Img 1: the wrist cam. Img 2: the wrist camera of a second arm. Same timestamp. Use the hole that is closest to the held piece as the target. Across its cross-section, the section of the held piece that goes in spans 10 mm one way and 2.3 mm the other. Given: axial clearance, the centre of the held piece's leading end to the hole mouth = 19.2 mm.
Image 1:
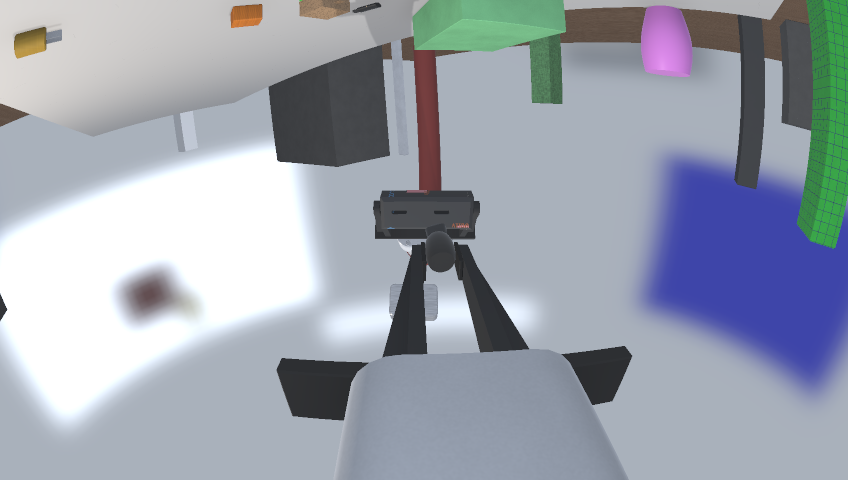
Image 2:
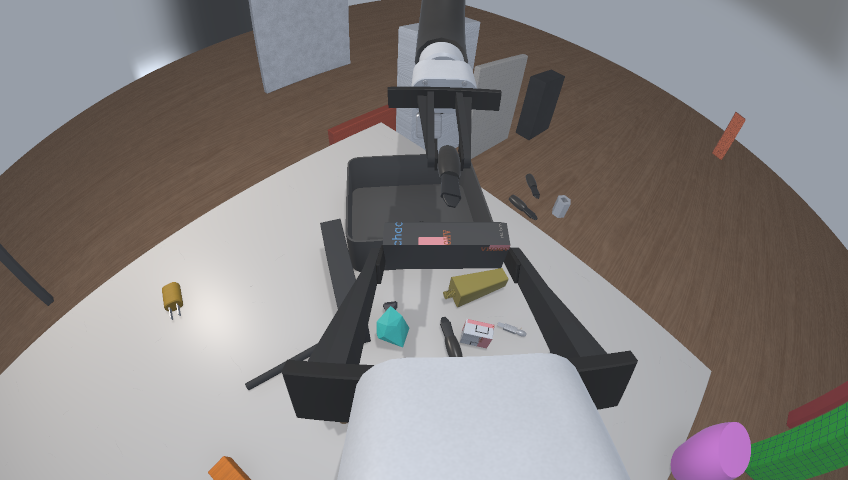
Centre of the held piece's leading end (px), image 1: (435, 224)
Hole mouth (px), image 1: (441, 212)
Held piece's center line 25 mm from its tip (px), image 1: (437, 239)
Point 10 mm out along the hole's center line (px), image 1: (442, 218)
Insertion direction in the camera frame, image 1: [0.00, -0.47, 0.88]
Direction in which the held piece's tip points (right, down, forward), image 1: [-0.02, -0.37, 0.93]
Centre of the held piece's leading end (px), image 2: (451, 206)
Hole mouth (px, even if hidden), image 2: (462, 234)
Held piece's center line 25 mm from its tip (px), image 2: (449, 178)
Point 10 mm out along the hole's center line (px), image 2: (461, 219)
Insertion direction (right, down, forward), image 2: [0.00, 0.84, -0.55]
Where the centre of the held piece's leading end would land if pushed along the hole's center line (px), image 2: (453, 233)
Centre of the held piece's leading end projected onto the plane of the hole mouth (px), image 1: (434, 212)

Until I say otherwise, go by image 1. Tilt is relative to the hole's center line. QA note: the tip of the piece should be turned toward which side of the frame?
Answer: Right

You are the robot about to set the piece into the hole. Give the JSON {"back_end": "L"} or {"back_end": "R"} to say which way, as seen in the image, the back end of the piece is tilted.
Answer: {"back_end": "R"}

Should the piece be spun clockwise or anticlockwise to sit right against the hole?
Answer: clockwise

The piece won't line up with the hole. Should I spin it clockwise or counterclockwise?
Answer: Spin it 16° clockwise.

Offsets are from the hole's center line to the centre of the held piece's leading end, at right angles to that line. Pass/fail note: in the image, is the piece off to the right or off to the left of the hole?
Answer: Off to the left

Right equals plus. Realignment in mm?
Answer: 5 mm

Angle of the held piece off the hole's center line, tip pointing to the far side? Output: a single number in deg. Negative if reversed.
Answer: 6

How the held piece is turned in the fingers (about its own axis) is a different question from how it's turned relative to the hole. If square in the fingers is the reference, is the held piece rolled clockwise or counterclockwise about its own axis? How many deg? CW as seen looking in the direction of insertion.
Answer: 16° counterclockwise

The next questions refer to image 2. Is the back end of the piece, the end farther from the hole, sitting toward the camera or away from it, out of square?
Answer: Away from it

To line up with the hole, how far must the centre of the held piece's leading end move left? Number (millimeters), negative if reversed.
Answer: -5

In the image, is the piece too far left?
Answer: Yes
